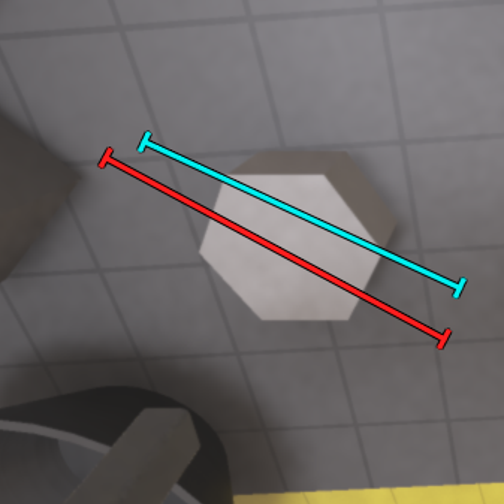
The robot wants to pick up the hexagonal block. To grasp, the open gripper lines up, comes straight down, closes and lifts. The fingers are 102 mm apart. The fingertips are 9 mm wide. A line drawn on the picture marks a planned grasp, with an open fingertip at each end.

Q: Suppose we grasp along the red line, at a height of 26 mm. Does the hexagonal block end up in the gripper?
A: No.
